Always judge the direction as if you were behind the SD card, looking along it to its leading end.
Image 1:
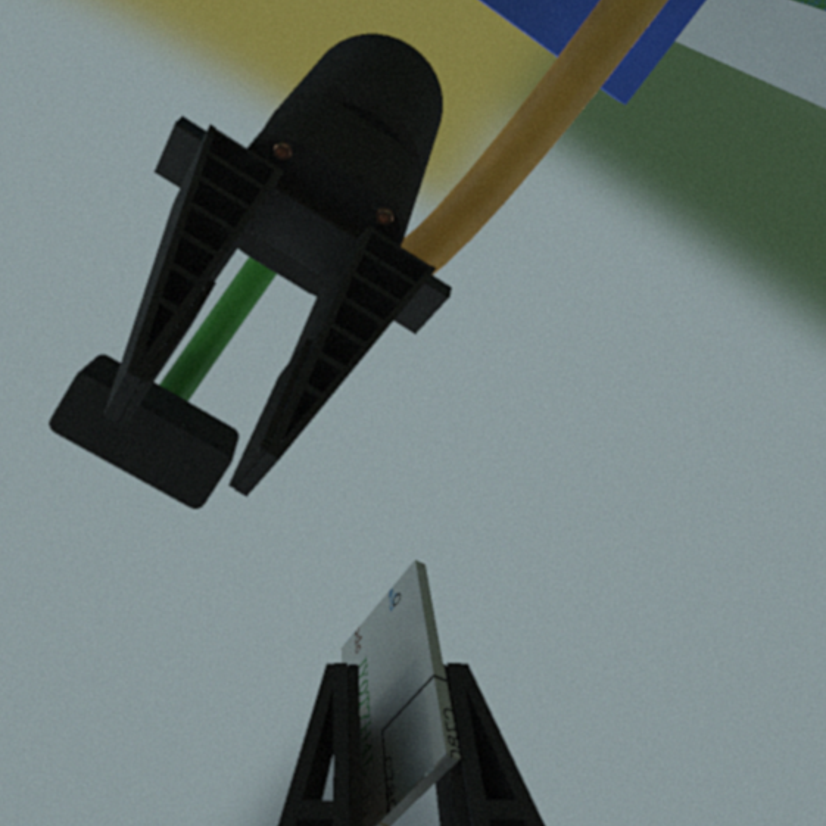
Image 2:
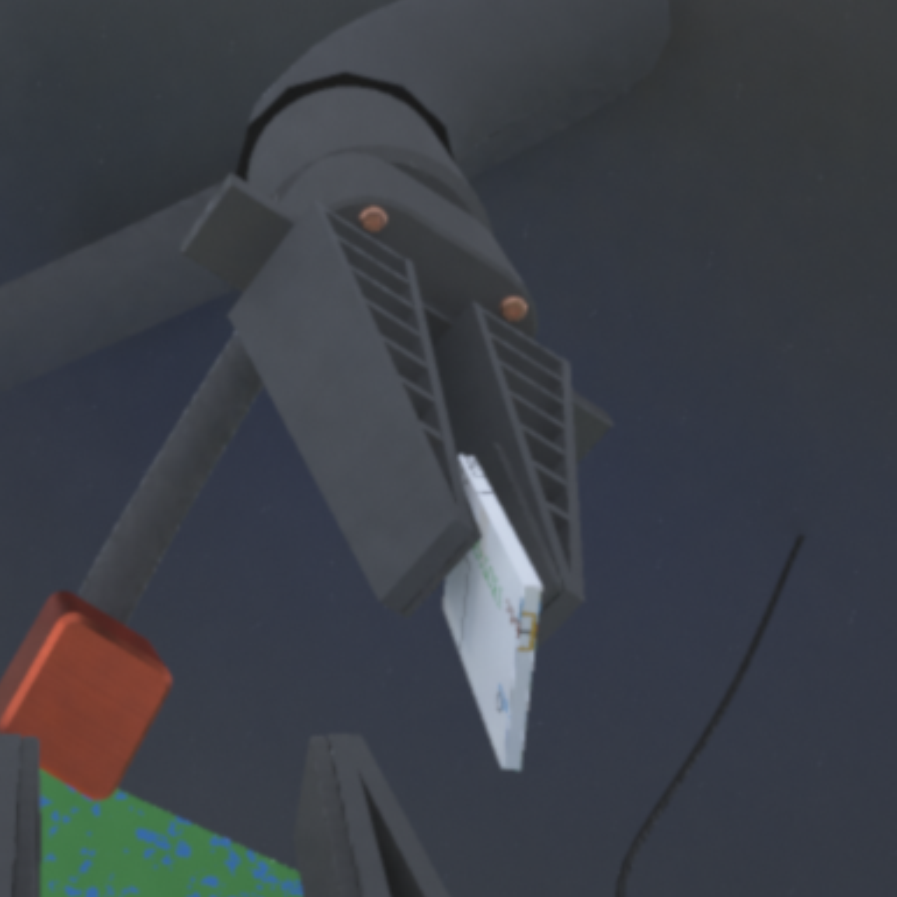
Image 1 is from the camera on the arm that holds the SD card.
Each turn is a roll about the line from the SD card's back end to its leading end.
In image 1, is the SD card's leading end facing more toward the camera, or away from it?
away

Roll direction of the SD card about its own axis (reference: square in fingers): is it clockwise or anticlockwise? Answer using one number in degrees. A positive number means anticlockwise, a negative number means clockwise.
-31
